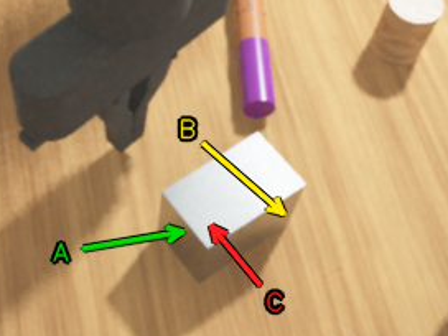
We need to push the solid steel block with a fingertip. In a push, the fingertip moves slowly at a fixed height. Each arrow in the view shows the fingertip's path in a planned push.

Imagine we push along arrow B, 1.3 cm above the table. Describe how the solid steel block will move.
It slides, and turns clockwise by about 55° (seen from above).
